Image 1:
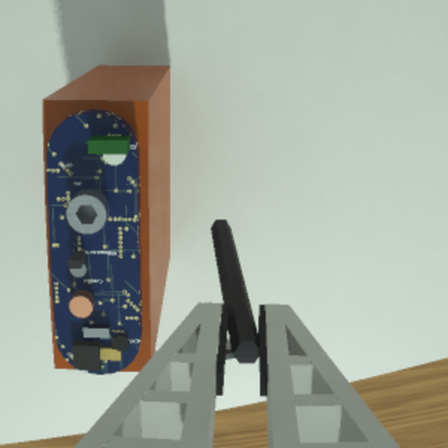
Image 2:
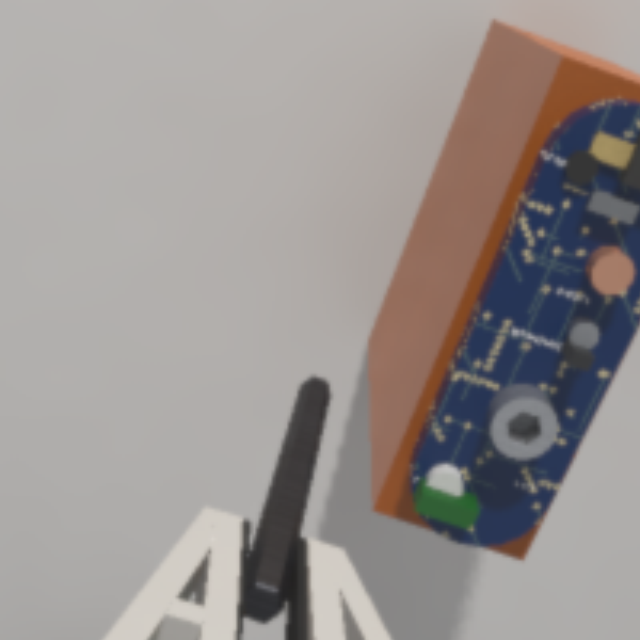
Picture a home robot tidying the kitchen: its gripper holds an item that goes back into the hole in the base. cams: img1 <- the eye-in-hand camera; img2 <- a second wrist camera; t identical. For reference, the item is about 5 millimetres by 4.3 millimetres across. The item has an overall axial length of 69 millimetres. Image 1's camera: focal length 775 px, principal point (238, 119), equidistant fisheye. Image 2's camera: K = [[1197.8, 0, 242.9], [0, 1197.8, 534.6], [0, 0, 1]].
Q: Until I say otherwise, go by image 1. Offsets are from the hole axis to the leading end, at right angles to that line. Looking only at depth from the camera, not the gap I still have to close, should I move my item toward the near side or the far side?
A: Toward the far side.
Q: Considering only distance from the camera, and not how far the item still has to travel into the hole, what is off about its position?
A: It is too close to the camera
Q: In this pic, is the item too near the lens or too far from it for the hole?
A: Too near
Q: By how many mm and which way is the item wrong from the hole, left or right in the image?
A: 33.8 mm right
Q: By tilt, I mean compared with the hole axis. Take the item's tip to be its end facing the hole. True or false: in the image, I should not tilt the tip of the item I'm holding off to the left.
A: True
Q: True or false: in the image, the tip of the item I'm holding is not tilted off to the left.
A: False
